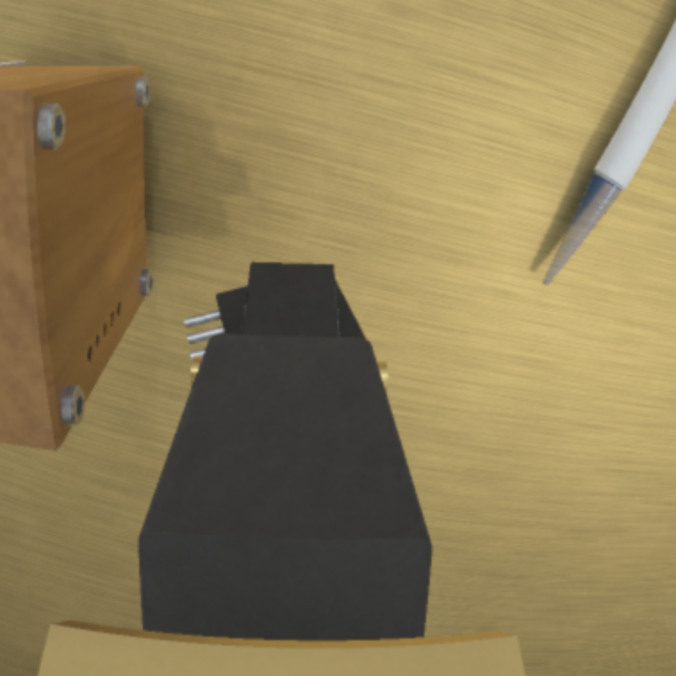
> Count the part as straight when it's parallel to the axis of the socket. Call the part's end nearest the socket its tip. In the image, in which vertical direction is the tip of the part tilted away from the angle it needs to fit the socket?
Down
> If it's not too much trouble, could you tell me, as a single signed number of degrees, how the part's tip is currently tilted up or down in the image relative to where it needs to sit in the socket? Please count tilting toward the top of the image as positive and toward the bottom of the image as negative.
-17.2°
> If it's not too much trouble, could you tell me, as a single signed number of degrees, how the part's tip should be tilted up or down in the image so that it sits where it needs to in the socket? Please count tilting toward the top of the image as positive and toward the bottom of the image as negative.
+17.2°
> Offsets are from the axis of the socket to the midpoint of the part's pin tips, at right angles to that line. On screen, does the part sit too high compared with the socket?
No
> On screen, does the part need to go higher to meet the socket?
Yes
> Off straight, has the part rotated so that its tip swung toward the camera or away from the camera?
Toward the camera
